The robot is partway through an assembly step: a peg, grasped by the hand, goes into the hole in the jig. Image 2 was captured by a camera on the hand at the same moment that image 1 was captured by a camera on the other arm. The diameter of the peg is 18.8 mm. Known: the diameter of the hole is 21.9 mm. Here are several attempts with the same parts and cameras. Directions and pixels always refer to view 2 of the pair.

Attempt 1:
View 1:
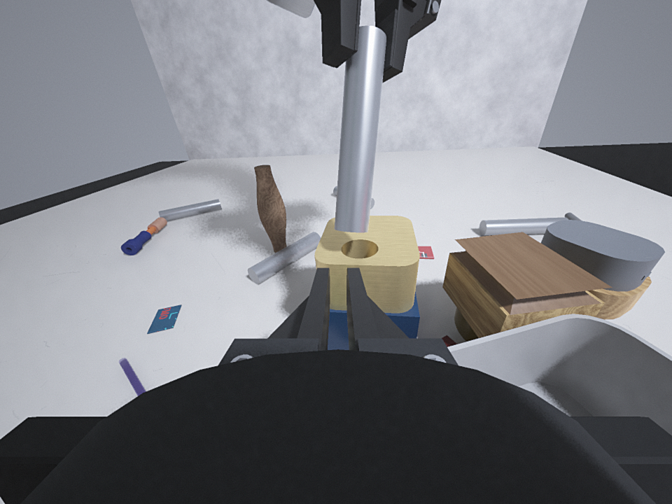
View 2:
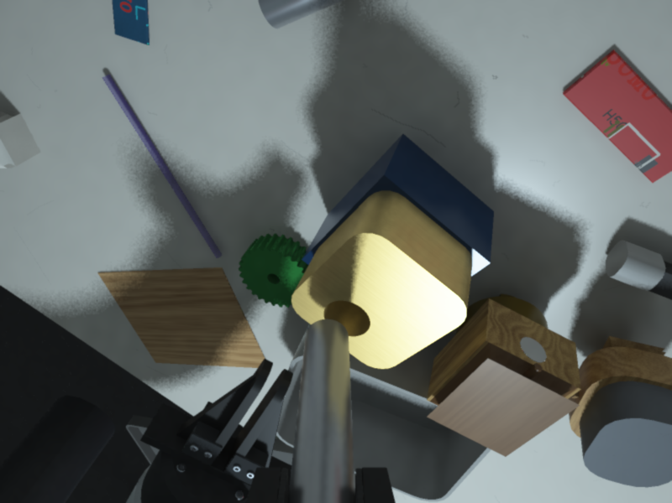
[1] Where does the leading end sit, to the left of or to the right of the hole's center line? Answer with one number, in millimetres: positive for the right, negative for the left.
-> -5.0
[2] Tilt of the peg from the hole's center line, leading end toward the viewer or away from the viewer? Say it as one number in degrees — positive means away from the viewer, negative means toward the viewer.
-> 18
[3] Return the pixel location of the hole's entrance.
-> (346, 319)
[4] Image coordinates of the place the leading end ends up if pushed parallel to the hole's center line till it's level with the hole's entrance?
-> (335, 316)

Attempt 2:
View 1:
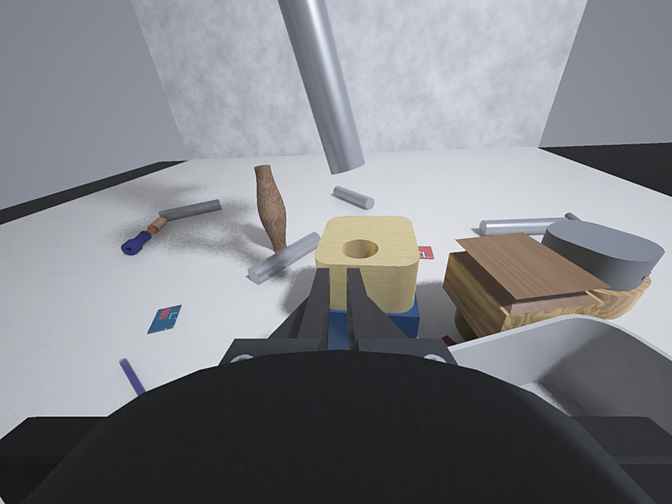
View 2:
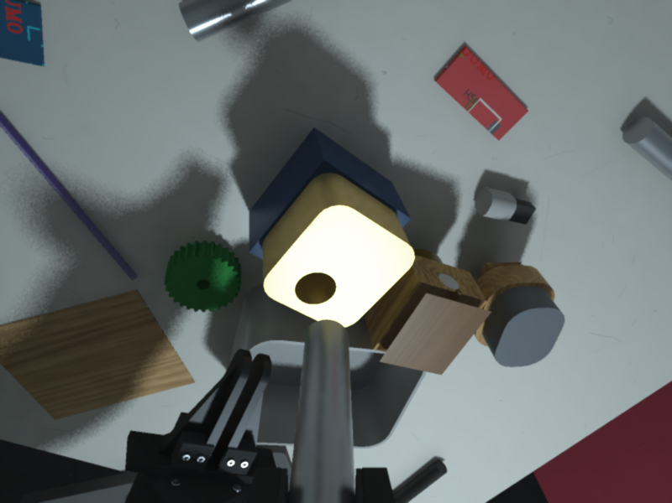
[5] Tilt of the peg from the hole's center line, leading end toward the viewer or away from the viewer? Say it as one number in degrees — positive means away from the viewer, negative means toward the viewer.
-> 13
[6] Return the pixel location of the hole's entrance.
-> (315, 288)
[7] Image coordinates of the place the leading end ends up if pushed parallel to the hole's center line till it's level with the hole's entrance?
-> (315, 275)

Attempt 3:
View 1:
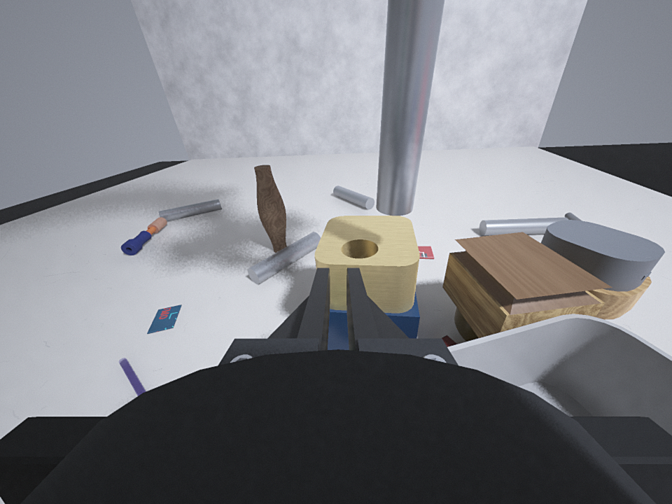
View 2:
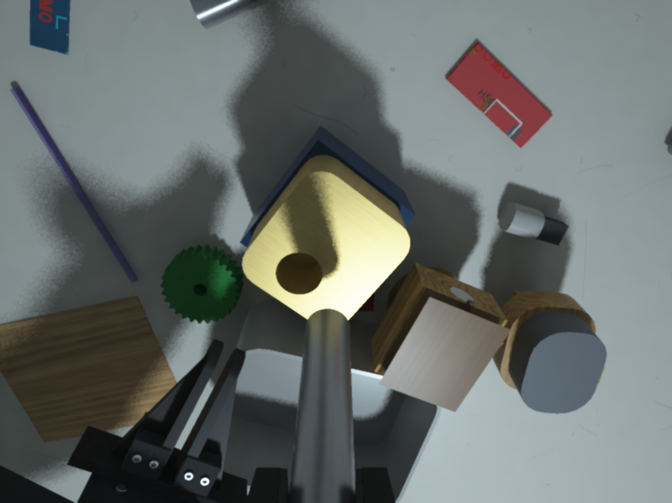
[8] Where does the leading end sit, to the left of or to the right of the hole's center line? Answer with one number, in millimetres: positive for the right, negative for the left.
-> 14.9
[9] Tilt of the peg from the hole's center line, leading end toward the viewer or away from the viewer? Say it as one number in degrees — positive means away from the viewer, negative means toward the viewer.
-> -4
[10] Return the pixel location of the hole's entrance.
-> (299, 274)
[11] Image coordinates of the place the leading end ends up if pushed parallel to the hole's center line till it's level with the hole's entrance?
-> (328, 297)

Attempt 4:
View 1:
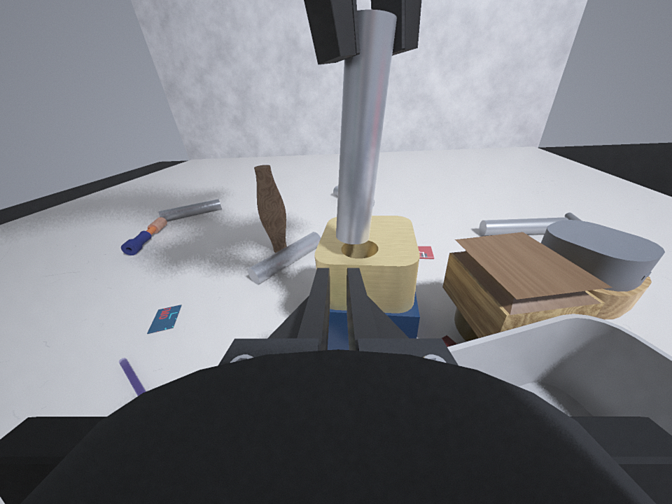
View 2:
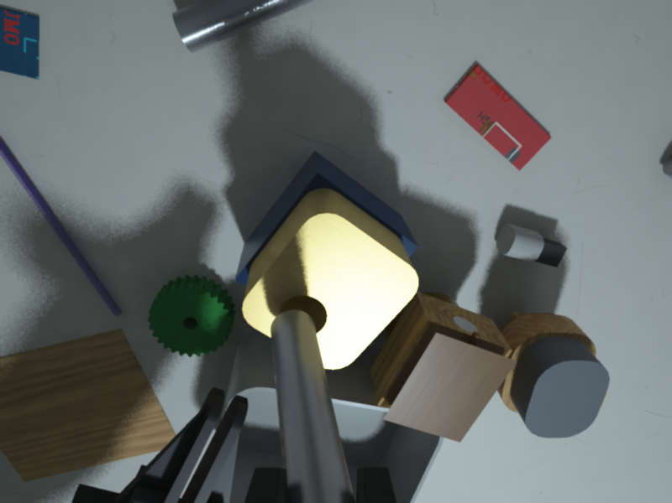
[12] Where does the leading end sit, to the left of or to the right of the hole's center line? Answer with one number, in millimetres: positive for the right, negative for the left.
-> -4.4
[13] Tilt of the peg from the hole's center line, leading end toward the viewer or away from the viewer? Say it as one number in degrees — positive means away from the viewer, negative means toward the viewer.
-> -2
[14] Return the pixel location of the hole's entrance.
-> (302, 316)
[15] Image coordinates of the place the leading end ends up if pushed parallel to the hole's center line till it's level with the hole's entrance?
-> (292, 316)

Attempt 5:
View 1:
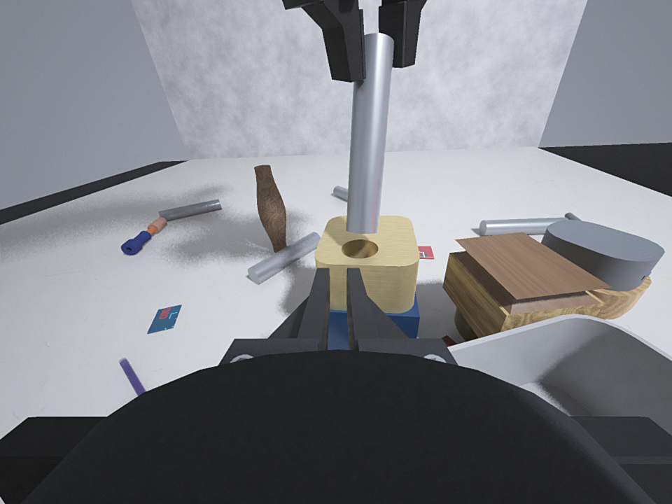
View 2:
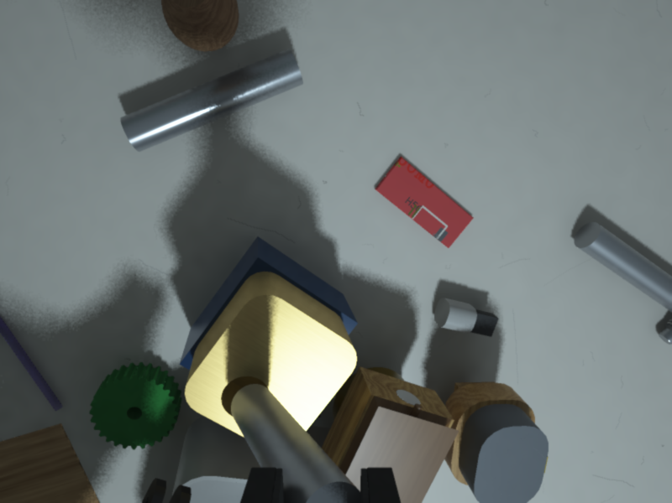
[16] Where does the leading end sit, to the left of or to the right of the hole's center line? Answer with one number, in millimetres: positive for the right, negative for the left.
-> 3.0
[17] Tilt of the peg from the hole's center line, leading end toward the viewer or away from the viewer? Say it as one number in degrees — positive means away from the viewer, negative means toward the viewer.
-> 14
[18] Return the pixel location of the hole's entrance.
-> (245, 398)
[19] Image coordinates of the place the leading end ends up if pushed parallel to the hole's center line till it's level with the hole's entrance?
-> (252, 393)
